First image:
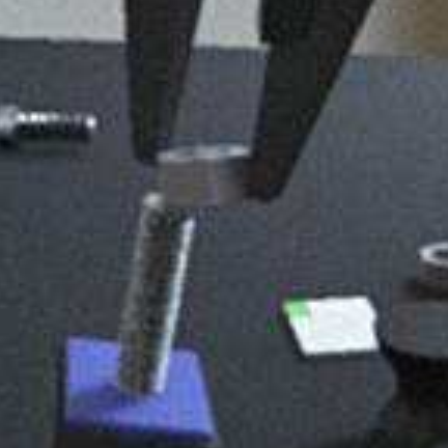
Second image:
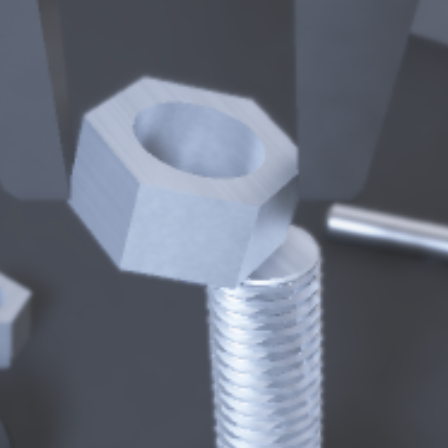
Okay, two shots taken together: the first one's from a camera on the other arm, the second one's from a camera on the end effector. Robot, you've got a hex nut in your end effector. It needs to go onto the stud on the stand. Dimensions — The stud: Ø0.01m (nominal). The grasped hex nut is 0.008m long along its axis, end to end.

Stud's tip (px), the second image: (262, 249)
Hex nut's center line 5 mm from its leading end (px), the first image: (203, 172)
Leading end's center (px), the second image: (176, 224)
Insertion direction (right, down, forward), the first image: [-0.17, 0.95, 0.28]
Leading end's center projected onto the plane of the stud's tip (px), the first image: (203, 213)
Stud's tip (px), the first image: (169, 202)
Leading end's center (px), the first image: (205, 200)
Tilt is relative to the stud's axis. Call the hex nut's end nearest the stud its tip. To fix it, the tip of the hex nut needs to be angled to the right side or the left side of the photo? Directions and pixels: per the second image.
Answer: It needs to be angled to the right side.
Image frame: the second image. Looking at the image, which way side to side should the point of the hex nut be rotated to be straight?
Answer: Right
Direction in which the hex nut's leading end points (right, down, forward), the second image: [-0.28, 0.74, 0.61]
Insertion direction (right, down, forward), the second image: [0.00, 0.78, 0.62]
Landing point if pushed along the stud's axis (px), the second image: (178, 250)
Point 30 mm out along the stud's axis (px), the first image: (197, 43)
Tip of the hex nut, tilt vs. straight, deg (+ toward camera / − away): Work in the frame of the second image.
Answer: -3°
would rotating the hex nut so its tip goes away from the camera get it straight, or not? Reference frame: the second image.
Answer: no
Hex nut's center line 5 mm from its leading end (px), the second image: (190, 175)
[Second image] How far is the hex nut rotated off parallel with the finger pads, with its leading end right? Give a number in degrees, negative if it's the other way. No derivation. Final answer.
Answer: -16
